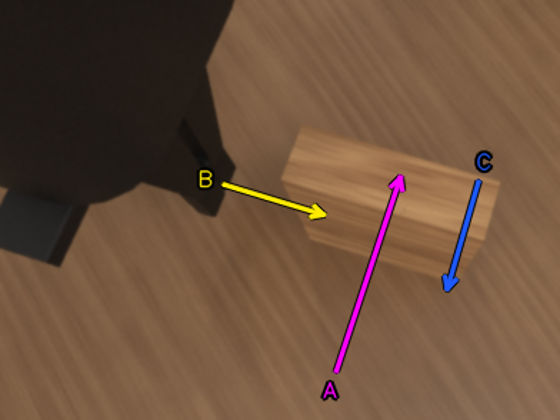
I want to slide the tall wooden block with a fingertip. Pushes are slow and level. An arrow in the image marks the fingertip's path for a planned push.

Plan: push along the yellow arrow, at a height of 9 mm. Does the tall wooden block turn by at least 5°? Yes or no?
No
